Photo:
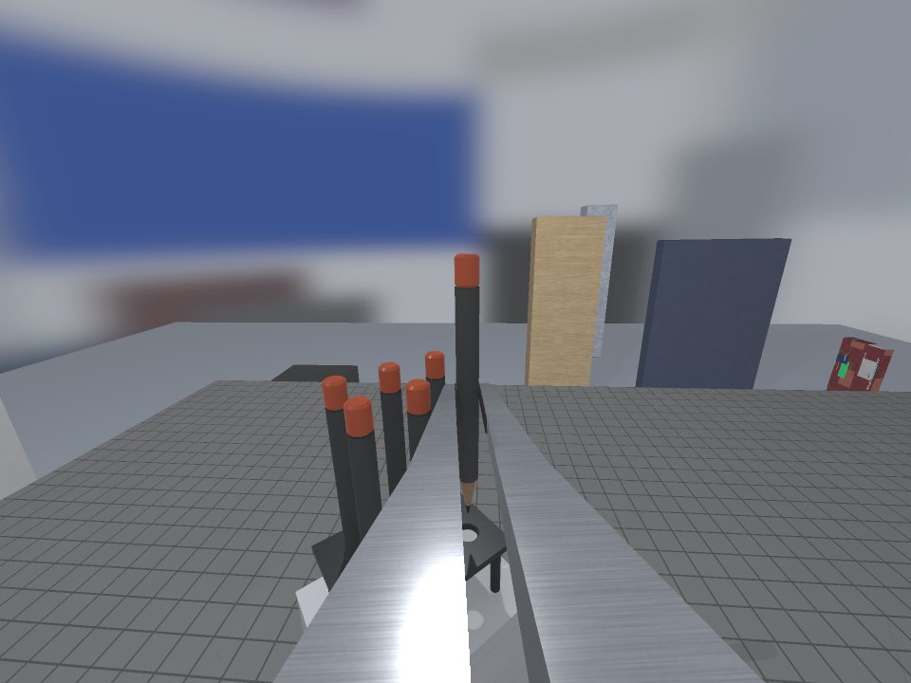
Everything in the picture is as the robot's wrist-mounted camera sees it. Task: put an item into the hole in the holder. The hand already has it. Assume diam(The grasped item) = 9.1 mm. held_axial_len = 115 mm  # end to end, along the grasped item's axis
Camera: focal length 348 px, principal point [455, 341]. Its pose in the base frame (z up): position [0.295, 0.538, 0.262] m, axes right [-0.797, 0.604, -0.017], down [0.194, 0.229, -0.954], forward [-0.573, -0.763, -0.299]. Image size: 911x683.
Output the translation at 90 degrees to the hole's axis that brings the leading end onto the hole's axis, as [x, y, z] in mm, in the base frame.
[-1.5, -2.3, 0.0]
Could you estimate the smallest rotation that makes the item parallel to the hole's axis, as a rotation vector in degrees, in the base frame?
[1, -1, 0]
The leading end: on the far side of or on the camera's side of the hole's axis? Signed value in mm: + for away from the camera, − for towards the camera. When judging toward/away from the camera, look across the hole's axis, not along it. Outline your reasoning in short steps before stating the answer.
Leading end at [468, 512], hole at [467, 532]
Gap along the axis ≈ 14.5 mm
Pushed straight in, it lands at [468, 537]
Its miss has a component of 4.8 px towards the camera
Scale that way ≈ 1.74 px/mm
Offset = 4.8 / 1.74 = 2.8 mm
Answer: -2.8
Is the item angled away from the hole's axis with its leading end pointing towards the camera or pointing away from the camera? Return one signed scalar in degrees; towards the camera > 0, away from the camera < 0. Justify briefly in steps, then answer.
Leading end at [468, 512]
50 mm back along its center line: [467, 417]
If it were straight, that would be at [467, 415]
The difference has a component of 1.6 px towards the camera
At about 1.22 px/mm, that's 1.6 / 1.22 = 1.3 mm
Its tail end leans asin(1.3 / 50) = 1° that way, so its leading end points away from the camera
Answer: -1
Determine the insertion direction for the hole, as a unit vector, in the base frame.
[0.00, 0.00, -1.00]
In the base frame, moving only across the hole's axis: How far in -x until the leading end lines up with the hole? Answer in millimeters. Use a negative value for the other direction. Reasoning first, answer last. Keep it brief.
Move right ≈ -0.3 mm, along [-0.78, 0.63, 0.00]
Move away from the camera ≈ 2.8 mm, along [-0.63, -0.78, 0.00]
x: -0.3 × -0.78 + 2.8 × -0.63 = -1.5 mm
Answer: +1.5
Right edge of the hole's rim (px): [477, 532]
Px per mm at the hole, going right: 2.1
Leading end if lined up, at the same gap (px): [467, 507]
